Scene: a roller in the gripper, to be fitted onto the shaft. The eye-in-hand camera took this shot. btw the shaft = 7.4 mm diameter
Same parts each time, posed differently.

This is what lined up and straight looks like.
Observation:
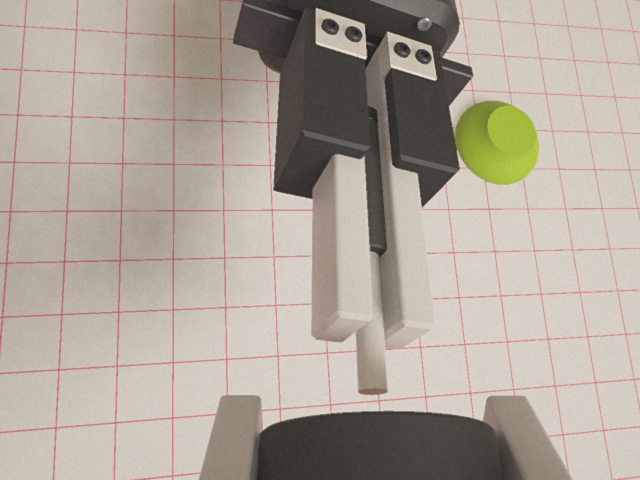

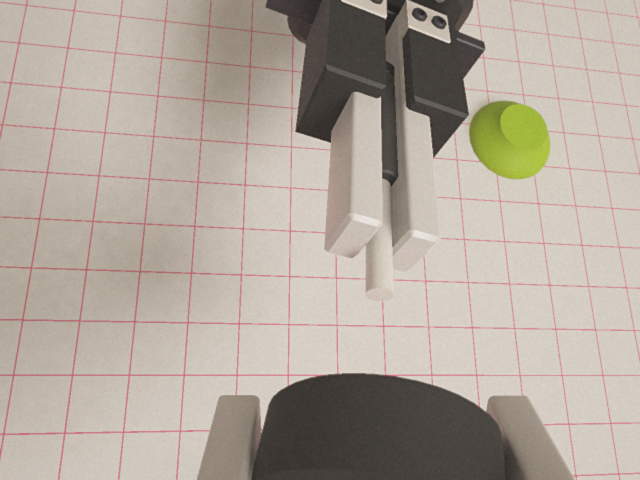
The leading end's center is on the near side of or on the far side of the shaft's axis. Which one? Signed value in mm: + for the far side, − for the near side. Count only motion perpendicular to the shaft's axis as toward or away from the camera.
6
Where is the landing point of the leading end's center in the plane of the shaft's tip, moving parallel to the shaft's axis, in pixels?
(379, 305)
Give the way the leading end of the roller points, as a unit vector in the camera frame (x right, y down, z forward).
[0.16, -0.74, 0.66]
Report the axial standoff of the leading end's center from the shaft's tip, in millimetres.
32 mm

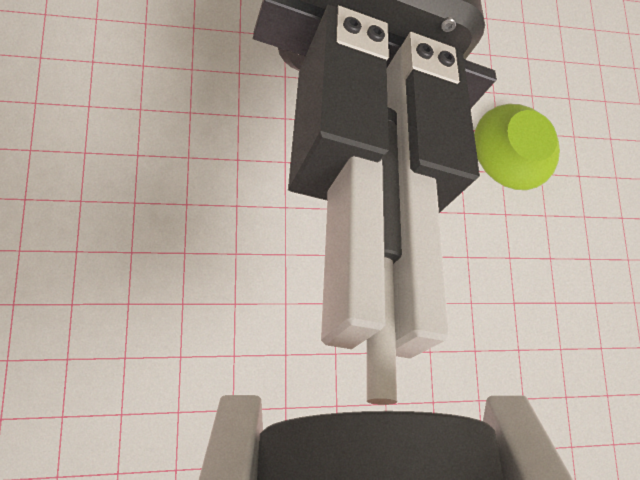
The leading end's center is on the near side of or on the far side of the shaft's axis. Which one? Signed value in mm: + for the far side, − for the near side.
1
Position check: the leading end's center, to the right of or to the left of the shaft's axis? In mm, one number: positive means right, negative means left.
-2
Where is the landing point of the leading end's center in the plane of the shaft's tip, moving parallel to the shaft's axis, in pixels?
(374, 402)
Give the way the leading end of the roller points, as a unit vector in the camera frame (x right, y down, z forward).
[0.00, -0.87, 0.50]
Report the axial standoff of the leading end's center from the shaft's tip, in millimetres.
7 mm

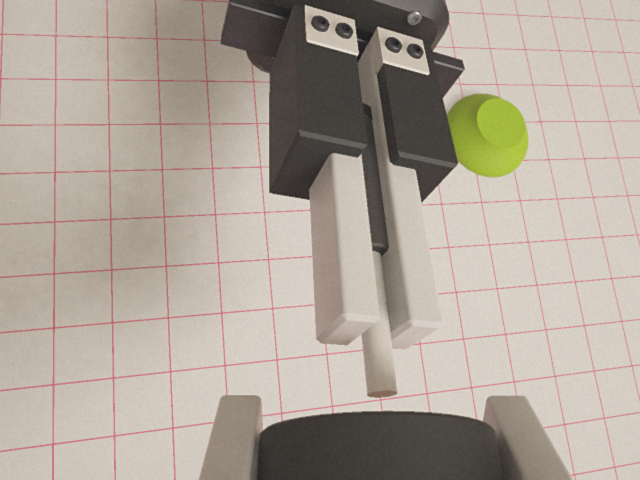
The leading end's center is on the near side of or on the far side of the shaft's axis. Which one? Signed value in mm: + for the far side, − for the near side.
2
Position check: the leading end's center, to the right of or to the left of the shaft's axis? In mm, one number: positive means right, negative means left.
-3
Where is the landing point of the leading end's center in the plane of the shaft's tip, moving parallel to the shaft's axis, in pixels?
(371, 396)
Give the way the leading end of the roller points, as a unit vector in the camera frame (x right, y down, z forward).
[0.00, -0.87, 0.50]
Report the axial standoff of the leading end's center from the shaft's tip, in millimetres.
8 mm
